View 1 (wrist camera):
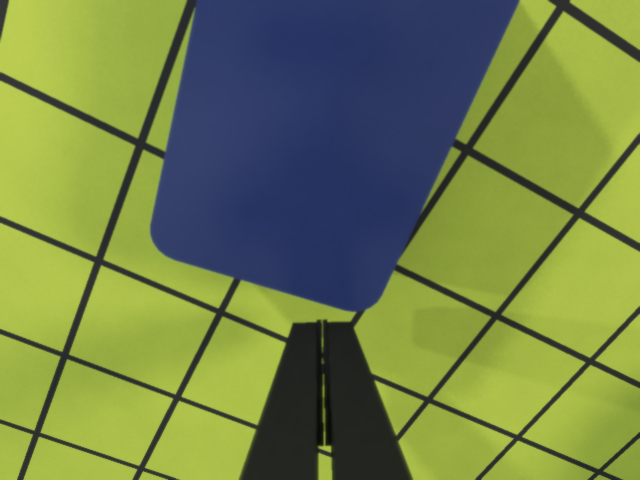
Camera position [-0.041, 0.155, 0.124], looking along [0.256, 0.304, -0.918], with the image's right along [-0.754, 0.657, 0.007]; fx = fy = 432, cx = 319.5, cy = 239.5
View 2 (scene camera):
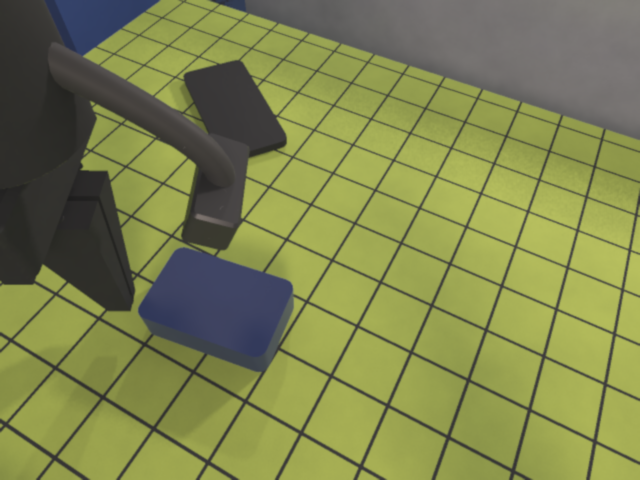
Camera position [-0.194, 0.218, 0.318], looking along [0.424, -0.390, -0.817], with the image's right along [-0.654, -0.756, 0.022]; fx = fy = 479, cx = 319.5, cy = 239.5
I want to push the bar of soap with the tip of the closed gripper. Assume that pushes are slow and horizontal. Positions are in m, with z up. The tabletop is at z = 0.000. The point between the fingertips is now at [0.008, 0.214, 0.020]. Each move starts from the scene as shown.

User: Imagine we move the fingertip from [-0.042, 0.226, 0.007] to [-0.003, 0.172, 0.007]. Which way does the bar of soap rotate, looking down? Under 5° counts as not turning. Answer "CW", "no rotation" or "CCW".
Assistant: CW

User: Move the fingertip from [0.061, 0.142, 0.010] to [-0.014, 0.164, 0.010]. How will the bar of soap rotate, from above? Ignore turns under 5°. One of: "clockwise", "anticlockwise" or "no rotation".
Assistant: anticlockwise

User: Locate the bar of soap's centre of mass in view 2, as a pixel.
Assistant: [219, 307]

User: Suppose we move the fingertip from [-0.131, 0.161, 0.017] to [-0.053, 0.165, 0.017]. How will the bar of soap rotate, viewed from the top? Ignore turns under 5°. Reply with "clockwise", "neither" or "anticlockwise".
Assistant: neither

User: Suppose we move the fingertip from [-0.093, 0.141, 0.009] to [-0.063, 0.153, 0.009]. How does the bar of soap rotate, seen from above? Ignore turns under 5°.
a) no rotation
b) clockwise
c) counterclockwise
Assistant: a

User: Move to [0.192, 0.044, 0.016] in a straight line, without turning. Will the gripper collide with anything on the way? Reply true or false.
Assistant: false

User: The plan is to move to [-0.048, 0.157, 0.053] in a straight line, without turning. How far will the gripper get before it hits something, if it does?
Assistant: About 0.007 m

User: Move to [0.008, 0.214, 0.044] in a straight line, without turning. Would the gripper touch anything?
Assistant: No.
